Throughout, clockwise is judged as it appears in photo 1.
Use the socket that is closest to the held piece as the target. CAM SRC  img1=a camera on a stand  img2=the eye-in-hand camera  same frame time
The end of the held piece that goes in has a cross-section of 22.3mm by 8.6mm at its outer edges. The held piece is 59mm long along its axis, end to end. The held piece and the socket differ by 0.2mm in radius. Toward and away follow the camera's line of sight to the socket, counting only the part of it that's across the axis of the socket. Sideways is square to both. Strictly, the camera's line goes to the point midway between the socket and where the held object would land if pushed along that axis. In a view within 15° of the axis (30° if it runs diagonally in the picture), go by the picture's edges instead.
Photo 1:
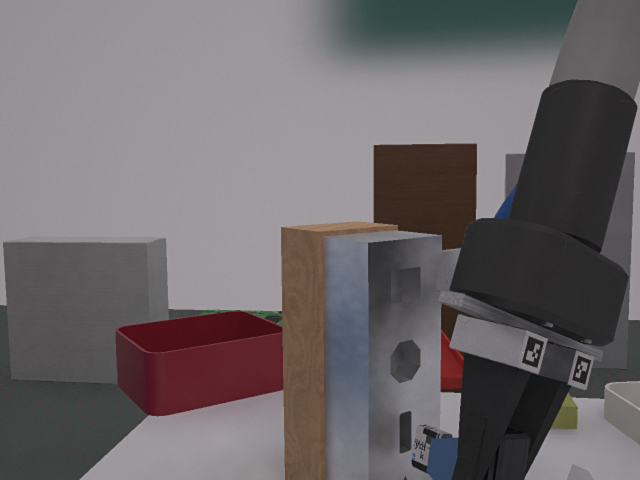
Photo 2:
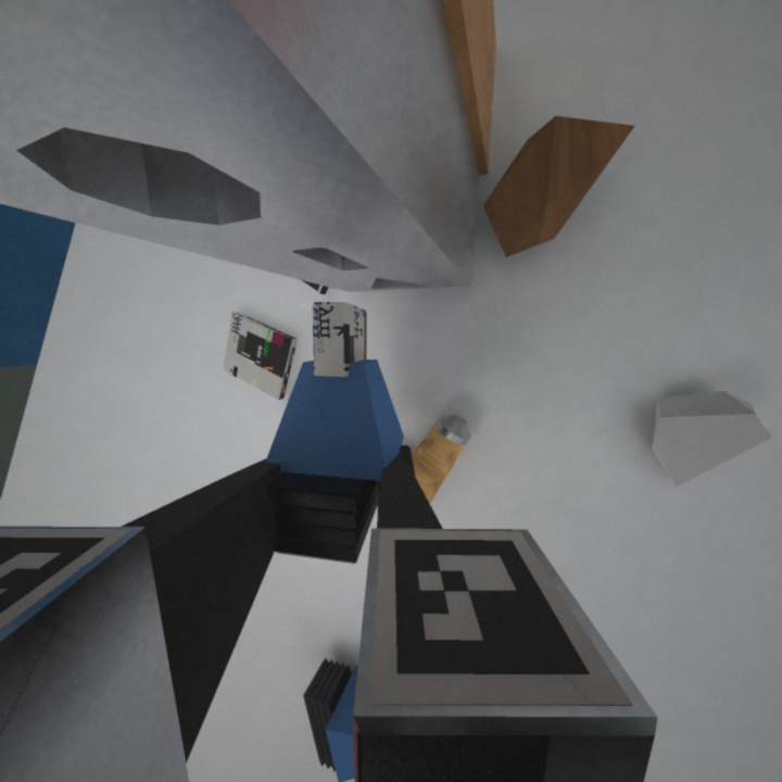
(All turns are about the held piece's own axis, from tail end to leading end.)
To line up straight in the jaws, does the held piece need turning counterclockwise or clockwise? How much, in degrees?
9° clockwise
